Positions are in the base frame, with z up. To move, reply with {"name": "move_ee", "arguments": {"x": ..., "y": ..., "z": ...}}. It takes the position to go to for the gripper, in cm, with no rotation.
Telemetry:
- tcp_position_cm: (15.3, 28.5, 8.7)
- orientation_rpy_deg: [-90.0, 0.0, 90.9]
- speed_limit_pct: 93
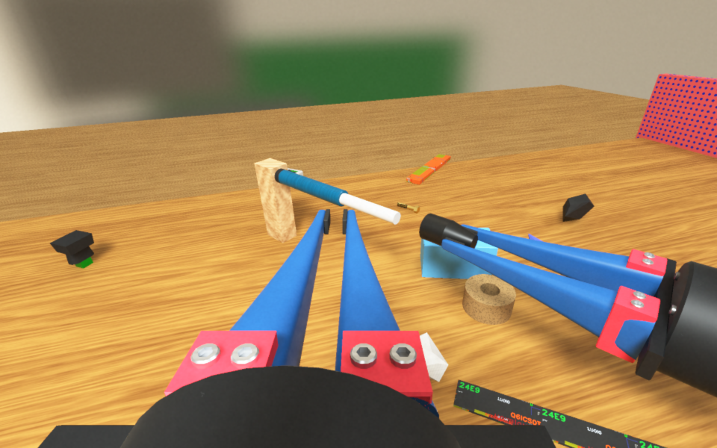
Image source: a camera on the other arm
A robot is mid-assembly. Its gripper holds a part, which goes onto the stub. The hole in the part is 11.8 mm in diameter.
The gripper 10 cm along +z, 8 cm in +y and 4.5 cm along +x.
{"name": "move_ee", "arguments": {"x": 19.8, "y": 36.5, "z": 18.7}}
